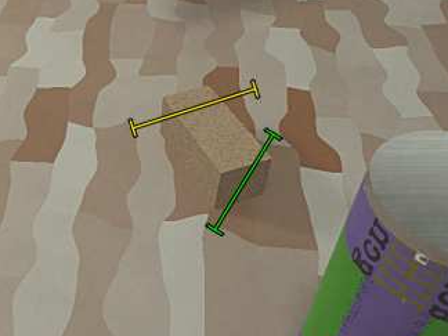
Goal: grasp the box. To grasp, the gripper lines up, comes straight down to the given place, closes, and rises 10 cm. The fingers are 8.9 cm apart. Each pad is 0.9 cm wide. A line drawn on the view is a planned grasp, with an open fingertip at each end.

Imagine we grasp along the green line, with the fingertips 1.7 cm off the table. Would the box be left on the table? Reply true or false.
true
